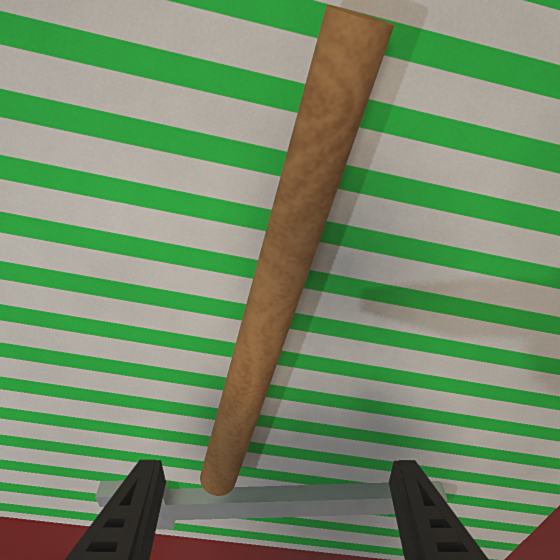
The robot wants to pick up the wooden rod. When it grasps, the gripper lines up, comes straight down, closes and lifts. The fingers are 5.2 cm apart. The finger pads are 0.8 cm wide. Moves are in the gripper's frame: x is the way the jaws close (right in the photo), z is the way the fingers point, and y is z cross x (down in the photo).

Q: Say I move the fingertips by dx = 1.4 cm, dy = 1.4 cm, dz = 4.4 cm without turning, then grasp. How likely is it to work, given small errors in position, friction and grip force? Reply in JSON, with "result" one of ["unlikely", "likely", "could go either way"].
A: {"result": "unlikely"}
